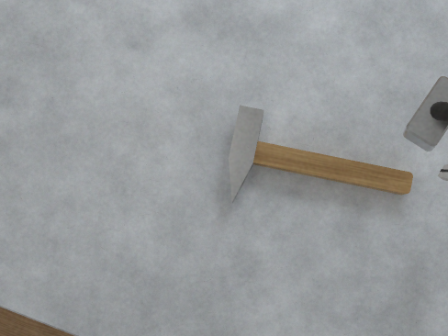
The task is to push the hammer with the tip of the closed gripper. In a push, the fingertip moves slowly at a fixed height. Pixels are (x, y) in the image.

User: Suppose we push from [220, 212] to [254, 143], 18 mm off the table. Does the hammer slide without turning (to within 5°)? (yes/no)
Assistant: no
